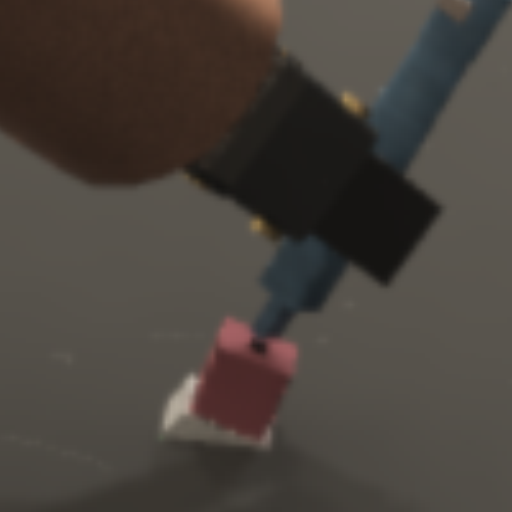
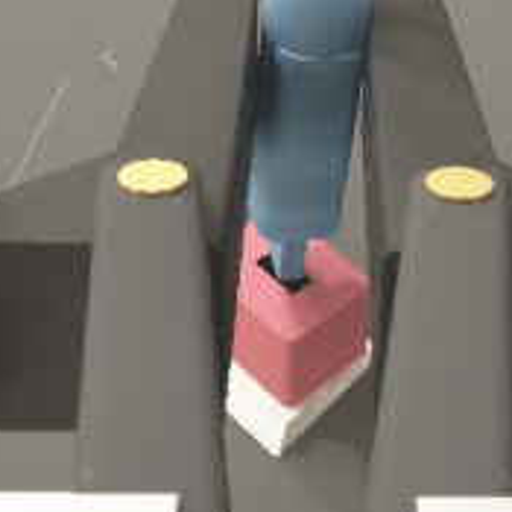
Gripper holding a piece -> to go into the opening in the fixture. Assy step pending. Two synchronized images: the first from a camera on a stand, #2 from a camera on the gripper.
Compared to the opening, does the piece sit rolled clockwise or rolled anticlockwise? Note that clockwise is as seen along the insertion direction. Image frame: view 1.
clockwise
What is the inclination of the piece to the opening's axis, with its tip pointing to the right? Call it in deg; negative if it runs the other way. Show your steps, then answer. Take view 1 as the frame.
Tip at (263, 336)
50 mm back along its center line: (439, 58)
If it were straight, that would be at (398, 38)
The difference has a component of 45.3 px to the right
At about 6.73 px/mm, that's 45.3 / 6.73 = 6.7 mm
Its tail end leans asin(6.7 / 50) = 8° that way, so its tip points to the left
Final answer: -8
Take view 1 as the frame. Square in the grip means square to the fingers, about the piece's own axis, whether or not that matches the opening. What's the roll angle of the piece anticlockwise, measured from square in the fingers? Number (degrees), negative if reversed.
15
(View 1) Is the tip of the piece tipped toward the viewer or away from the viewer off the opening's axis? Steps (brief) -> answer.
If it were straight, the piece would be seen about 73° from end-on
It's seen about 75° from end-on
Its tail end leans 75 - 73 = 2° away from the viewer, so its tip points toward the viewer
Final answer: toward
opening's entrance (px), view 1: (258, 346)
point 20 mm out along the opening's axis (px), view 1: (312, 228)
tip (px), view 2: (284, 260)
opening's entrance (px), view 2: (283, 271)
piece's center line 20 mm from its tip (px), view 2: (304, 107)
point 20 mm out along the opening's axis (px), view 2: (285, 134)
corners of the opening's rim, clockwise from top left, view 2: (254, 262), (275, 248), (314, 281), (293, 295)
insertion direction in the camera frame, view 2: [-0.06, 0.75, 0.66]
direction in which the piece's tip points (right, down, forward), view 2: [-0.15, 0.81, 0.57]
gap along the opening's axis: 1.7 mm
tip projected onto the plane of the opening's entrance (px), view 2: (283, 271)
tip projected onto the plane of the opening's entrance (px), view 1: (258, 346)
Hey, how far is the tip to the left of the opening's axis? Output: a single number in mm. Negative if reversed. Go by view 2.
0.0
